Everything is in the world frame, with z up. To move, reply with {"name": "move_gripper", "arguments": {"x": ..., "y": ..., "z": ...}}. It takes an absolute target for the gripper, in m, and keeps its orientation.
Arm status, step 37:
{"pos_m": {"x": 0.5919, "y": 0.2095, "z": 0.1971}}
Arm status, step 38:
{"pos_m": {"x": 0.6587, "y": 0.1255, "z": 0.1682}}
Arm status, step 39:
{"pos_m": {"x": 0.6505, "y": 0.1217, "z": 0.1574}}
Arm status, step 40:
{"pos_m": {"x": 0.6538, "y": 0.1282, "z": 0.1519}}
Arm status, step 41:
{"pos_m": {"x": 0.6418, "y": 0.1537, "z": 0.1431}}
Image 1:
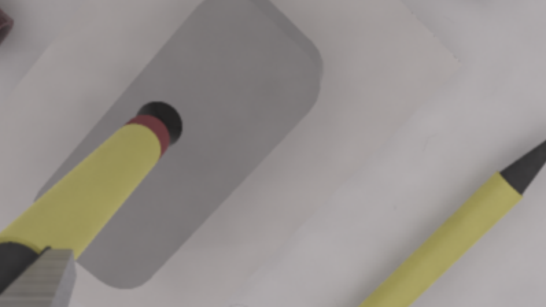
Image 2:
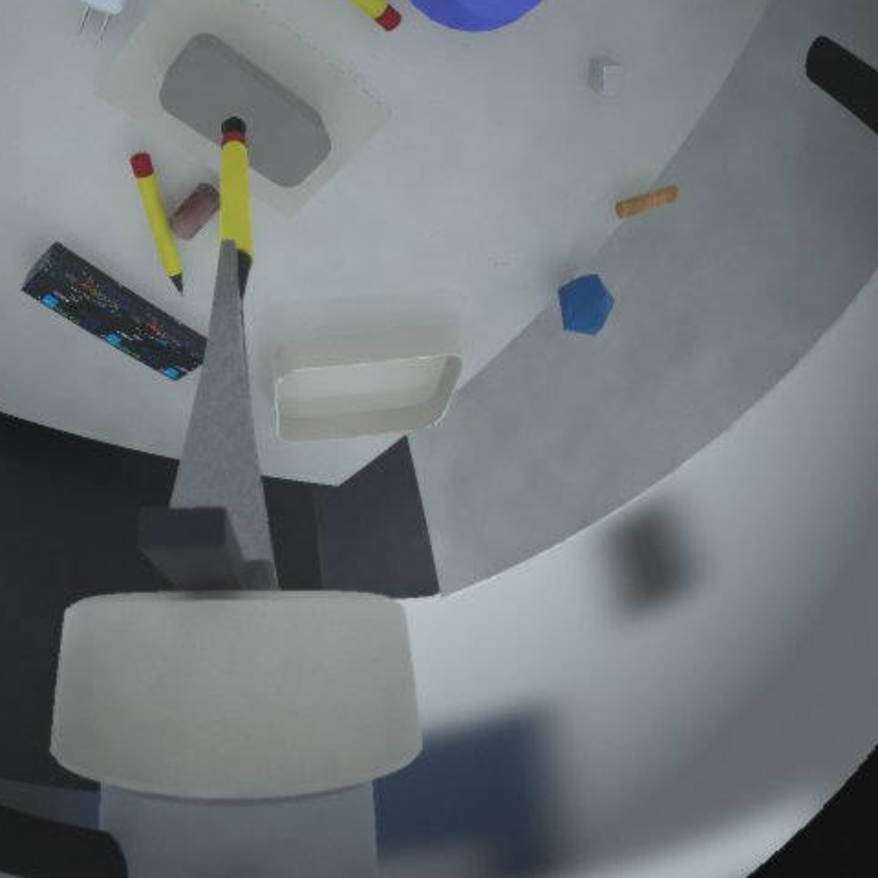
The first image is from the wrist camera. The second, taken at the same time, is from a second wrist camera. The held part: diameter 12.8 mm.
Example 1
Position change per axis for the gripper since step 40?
{"x": -0.0120, "y": 0.0255, "z": -0.0088}

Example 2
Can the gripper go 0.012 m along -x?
{"name": "move_gripper", "arguments": {"x": 0.6298, "y": 0.1537, "z": 0.1431}}
